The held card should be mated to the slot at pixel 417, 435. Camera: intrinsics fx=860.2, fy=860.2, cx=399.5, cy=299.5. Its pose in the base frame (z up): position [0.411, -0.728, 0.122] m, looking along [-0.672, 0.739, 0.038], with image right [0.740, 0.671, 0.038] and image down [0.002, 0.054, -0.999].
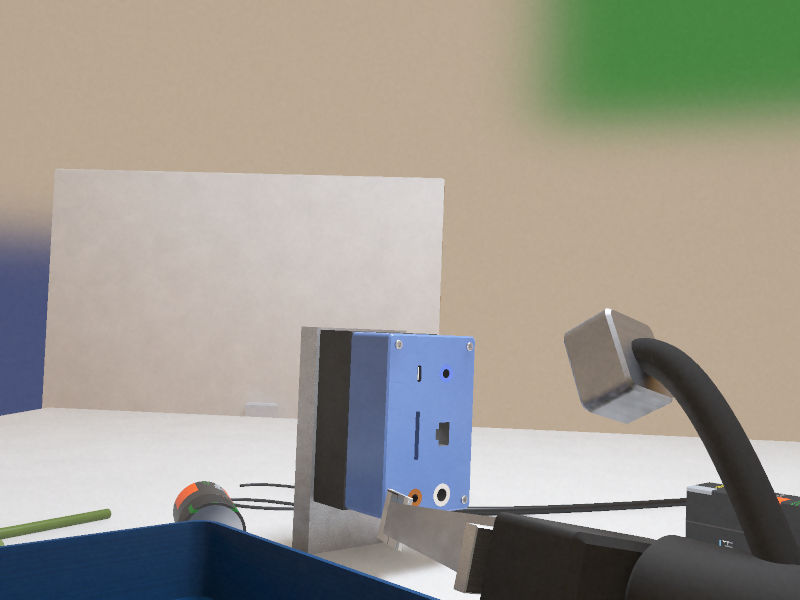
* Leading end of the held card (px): (384, 513)
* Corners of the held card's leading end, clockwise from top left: (387, 488), (391, 489), (380, 538), (376, 537)
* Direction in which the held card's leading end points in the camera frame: [-0.32, 0.07, 0.95]
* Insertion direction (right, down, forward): [-0.64, 0.01, 0.77]
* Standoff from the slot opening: 0.9 mm
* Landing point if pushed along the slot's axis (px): (383, 512)
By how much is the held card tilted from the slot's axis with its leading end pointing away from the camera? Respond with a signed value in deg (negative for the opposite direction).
22
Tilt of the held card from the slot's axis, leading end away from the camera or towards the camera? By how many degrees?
22 degrees away
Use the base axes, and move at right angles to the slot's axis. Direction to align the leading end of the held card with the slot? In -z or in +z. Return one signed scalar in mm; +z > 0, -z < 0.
36.8
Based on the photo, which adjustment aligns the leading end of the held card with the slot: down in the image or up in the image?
Up
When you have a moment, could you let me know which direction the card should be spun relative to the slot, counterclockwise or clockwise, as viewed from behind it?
Counterclockwise
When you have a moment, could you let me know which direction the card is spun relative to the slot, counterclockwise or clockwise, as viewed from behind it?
Clockwise
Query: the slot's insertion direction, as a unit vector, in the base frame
[-0.99, 0.14, 0.00]
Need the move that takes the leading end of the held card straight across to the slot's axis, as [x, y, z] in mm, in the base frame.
[2.8, 20.1, 36.8]
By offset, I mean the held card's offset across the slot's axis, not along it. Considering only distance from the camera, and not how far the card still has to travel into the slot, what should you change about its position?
Move it farther from the camera
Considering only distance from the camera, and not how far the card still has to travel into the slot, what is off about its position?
It is too close to the camera
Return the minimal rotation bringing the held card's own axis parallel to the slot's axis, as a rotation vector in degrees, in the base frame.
[0, 3, 22]
